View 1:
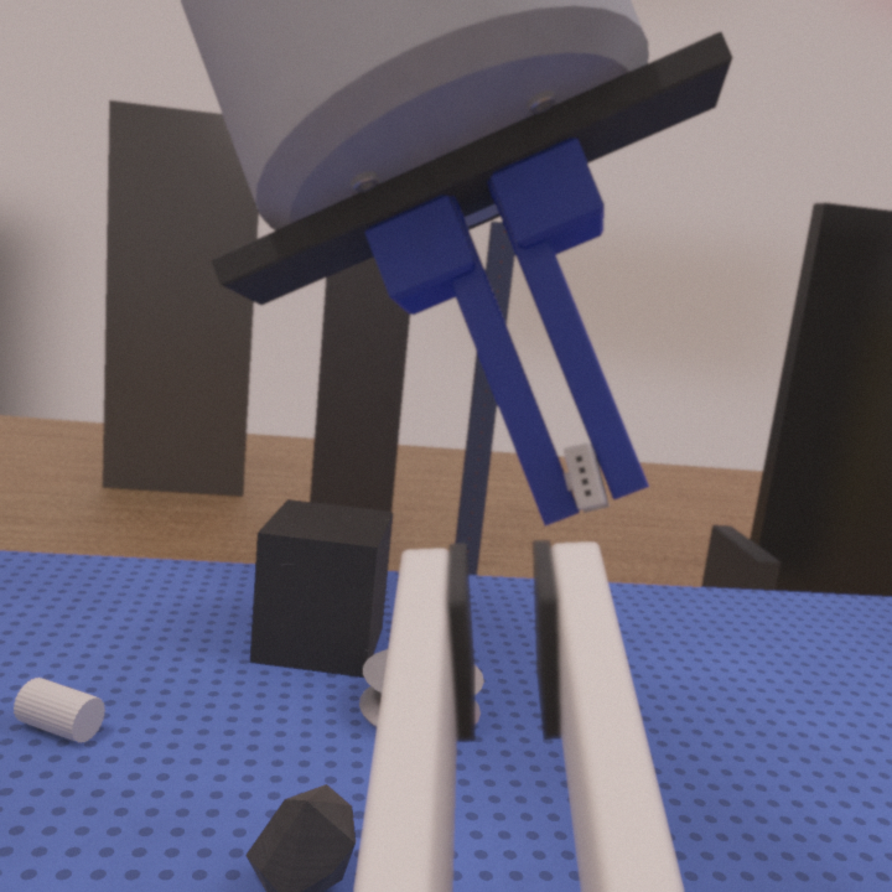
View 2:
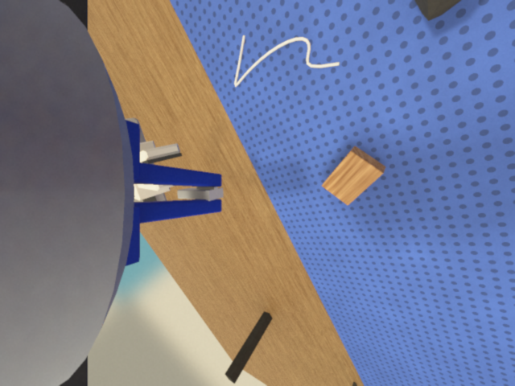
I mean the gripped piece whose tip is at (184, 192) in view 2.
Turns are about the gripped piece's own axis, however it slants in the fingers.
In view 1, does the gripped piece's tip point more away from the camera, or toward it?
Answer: toward

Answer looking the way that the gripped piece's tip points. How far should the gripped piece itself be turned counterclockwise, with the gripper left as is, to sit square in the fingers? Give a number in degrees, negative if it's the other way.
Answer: -7
